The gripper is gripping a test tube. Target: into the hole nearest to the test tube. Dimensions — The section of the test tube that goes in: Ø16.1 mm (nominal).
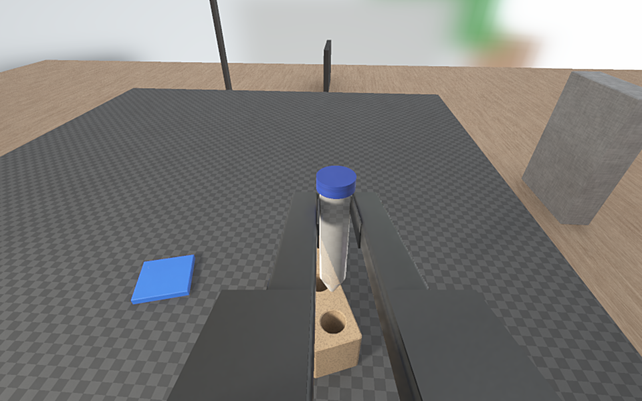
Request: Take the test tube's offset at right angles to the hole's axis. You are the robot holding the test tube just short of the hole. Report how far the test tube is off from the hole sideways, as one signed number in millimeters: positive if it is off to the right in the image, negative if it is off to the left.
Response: -1.5 mm
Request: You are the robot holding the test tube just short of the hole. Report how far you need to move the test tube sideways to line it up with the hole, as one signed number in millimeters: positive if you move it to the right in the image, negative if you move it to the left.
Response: +1.5 mm
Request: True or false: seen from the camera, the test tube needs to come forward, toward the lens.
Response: False
